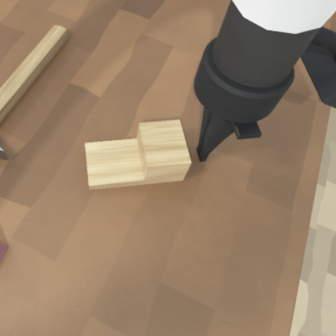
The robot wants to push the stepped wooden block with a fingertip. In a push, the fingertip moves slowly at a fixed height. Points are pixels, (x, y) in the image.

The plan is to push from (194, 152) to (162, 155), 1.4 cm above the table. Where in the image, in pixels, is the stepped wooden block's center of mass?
(149, 155)

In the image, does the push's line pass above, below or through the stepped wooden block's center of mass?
Through it

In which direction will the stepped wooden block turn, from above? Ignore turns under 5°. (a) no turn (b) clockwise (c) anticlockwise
a
